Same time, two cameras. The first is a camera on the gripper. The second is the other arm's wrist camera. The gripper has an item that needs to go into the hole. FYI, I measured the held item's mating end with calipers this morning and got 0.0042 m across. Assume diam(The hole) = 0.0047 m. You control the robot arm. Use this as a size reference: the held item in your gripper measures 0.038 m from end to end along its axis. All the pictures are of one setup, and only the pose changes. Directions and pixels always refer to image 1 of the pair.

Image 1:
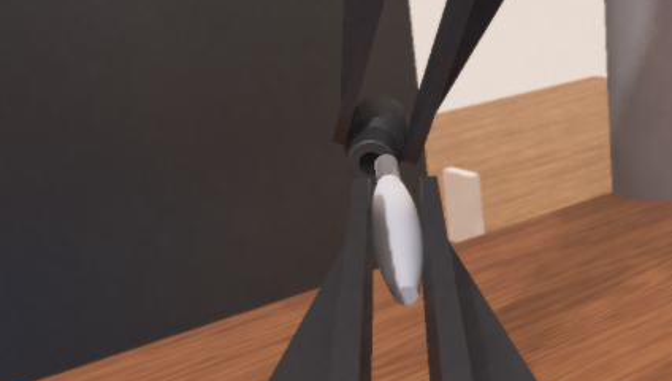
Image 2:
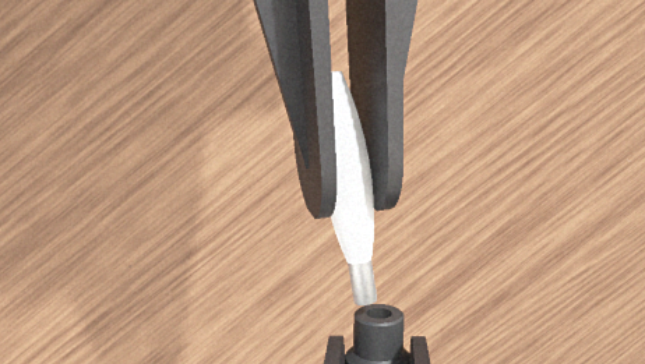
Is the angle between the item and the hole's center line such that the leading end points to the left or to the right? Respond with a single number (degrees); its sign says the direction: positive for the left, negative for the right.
8.7

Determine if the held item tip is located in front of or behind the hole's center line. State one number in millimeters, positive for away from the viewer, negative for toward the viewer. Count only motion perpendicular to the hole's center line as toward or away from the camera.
-2
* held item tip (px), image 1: (385, 163)
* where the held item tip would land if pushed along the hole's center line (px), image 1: (386, 157)
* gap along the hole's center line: 3 mm

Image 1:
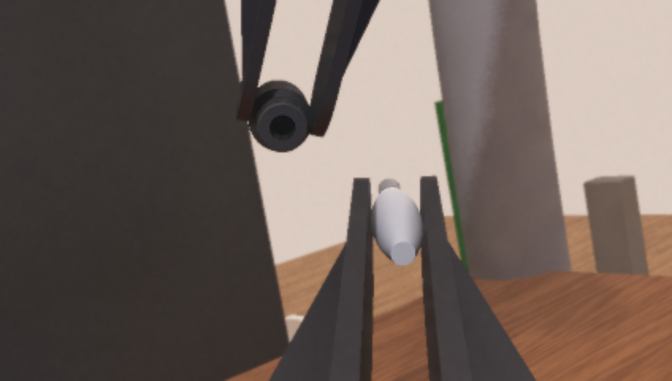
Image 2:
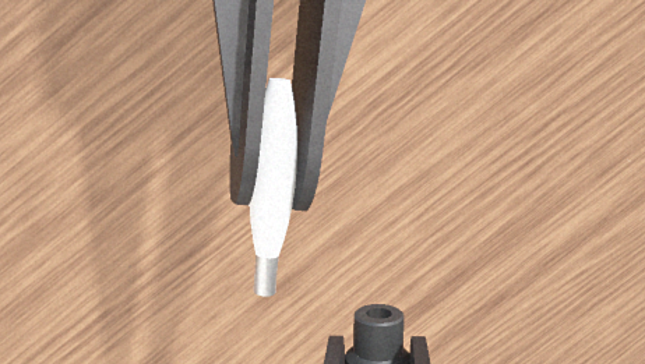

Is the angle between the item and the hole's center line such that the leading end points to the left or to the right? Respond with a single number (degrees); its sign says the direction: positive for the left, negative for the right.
-6.2

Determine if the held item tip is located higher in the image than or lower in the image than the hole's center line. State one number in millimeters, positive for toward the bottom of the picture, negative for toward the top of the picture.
12
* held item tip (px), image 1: (389, 189)
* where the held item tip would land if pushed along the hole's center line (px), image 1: (388, 188)
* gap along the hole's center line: 1 mm

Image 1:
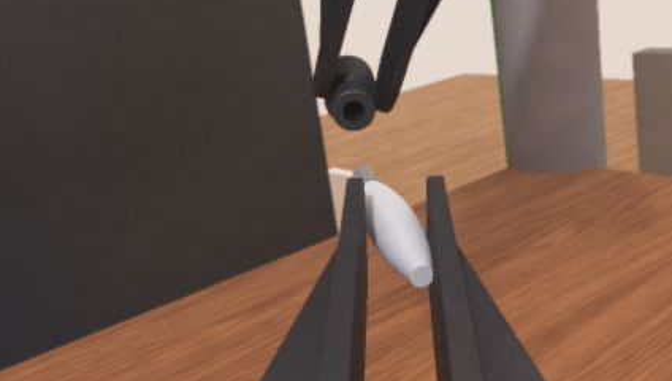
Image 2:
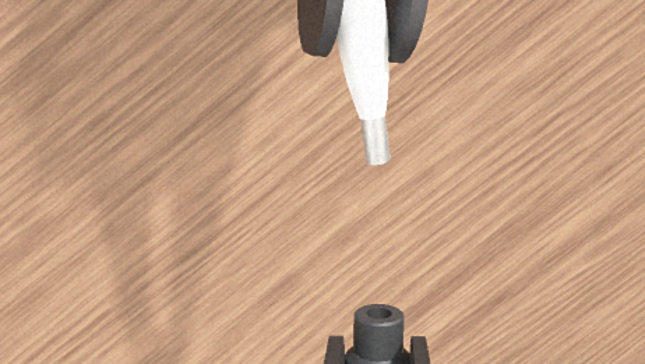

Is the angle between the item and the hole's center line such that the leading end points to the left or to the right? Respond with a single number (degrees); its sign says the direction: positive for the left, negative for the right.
8.7

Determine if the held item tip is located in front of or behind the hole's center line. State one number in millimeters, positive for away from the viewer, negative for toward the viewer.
3
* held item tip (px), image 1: (362, 175)
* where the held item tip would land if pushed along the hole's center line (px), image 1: (353, 126)
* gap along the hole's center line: 27 mm

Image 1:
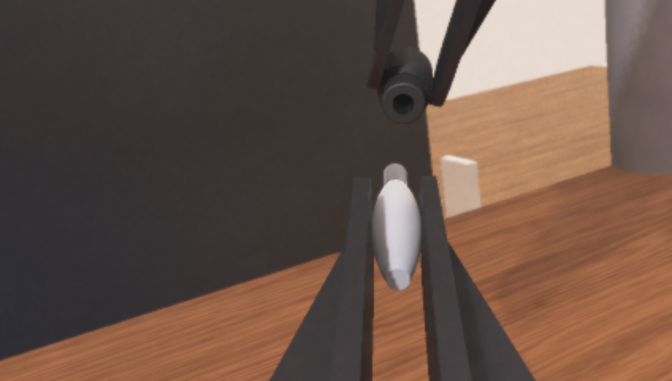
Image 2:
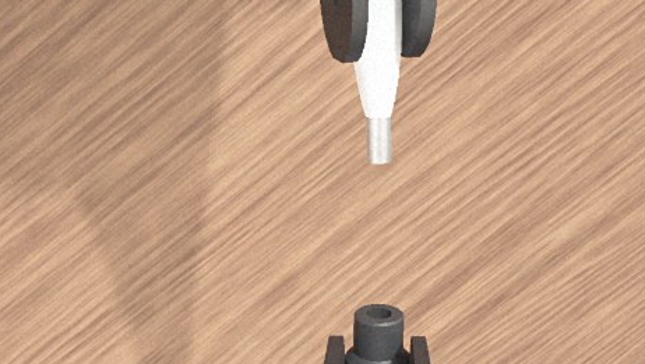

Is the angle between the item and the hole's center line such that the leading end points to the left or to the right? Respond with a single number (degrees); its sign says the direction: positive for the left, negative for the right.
3.0

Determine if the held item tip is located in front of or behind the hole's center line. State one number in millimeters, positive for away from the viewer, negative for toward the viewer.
4
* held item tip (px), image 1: (395, 173)
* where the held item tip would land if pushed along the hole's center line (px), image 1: (400, 123)
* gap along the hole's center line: 26 mm

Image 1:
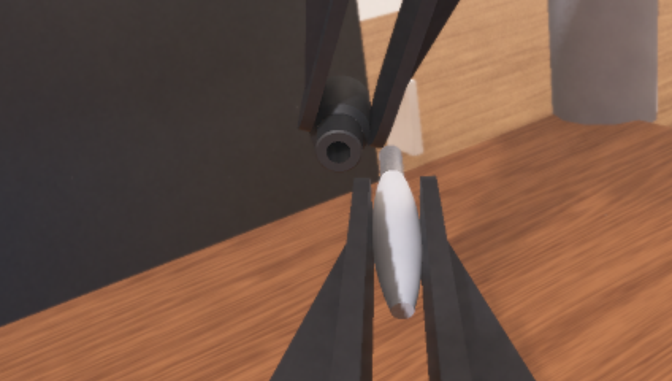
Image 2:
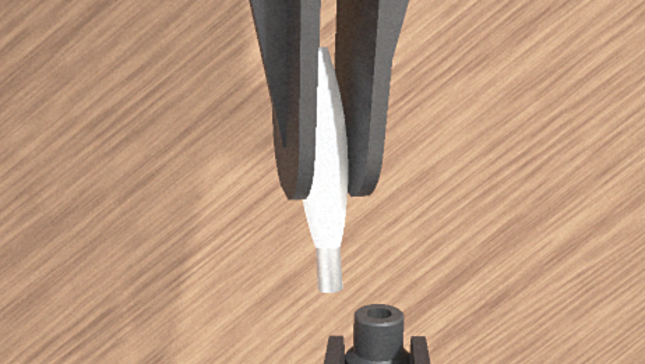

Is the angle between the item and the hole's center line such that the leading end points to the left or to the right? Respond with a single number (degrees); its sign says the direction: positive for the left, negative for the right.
1.5

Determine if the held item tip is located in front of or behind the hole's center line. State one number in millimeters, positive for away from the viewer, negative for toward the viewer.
-3
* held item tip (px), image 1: (390, 153)
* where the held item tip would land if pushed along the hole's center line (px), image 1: (389, 136)
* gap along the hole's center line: 7 mm
